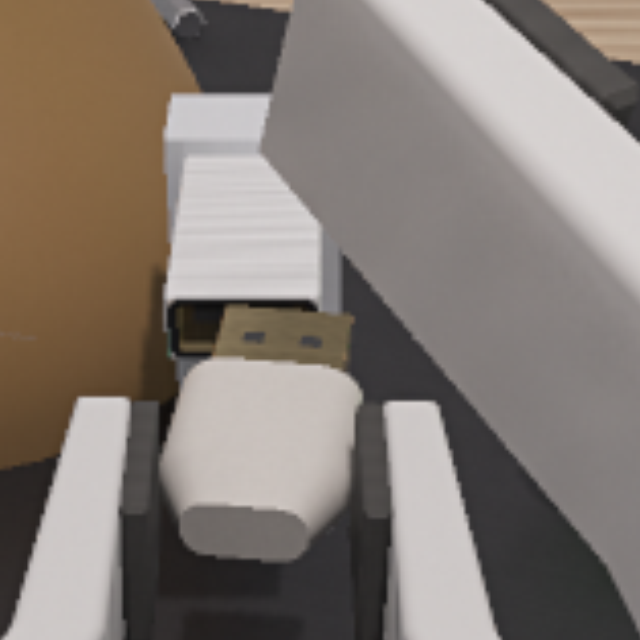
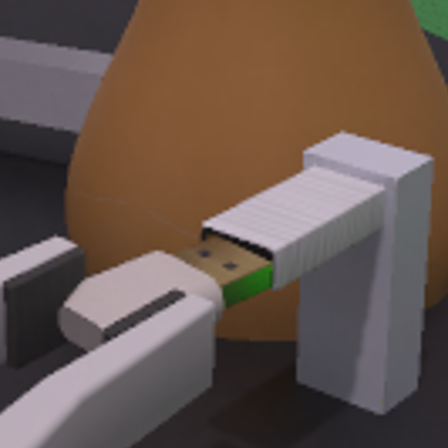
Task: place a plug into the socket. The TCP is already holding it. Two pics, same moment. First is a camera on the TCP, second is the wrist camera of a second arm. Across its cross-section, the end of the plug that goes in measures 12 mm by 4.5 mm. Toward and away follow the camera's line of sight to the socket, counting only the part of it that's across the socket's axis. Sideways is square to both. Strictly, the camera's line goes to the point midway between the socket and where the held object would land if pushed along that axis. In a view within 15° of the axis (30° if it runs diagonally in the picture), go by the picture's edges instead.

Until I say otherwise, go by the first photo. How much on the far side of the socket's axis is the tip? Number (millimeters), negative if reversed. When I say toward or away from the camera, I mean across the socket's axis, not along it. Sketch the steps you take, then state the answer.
The first photo: tip at (288, 328), socket at (242, 328)
The second photo: tip at (243, 261), socket at (237, 257)
Let g be the gap along the axis, d the offset away from the first photo's camera, and s the offset to the right in the first photo
s ≈ 4.4 mm
In the first photo it looks -0.3 mm out along the axis: 0.52 g + 0.85 d - 0.02 s = -0.3
In the second photo it looks 1.0 mm across the axis (down is positive): 0.73 d + 0.68 s = 1.0
Solving: g = 4.1 mm, d = -2.7 mm
Final answer: -2.7
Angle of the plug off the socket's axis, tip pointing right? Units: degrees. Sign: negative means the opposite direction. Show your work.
Tip at (288, 328)
30 mm back along its center line: (246, 518)
If it were straight, that would be at (282, 521)
The difference has a component of 35.9 px left
At about 12.38 px/mm, that's 35.9 / 12.38 = 2.9 mm
Its rear end leans asin(2.9 / 30) = 6° that way, so its tip points right
Final answer: 6
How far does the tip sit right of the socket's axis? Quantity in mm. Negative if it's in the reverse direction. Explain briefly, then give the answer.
Tip at (288, 328), socket at (242, 328)
Gap along the axis ≈ 4.2 mm
Pushed straight in, it lands at (289, 306)
Its miss has a component of 45.4 px right
Scale that way ≈ 10.33 px/mm
Offset = 45.4 / 10.33 = 4.4 mm
Final answer: 4.4
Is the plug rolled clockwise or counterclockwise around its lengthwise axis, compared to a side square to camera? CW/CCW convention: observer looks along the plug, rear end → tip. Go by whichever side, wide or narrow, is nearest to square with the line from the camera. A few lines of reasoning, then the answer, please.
Across its tip, its midline runs from (225, 324) to (352, 333)
Square to the camera, that would run from (226, 315) to (350, 342)
So it's rolled about 9° counterclockwise
Final answer: counterclockwise
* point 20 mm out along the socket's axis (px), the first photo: (234, 445)
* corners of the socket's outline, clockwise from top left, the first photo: (177, 306), (307, 305), (307, 350), (179, 350)
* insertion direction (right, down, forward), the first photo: [0.03, -0.57, 0.82]
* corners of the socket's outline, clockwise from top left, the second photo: (206, 231), (269, 254), (269, 283), (206, 260)
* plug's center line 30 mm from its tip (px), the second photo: (93, 327)
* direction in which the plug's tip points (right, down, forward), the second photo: [0.70, -0.19, 0.69]
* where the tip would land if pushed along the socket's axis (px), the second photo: (260, 251)
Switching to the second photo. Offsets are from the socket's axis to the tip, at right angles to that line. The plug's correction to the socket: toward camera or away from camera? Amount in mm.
Away from camera, 5.1 mm.
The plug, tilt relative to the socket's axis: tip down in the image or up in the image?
down
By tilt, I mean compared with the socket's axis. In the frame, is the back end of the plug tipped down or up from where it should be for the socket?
up
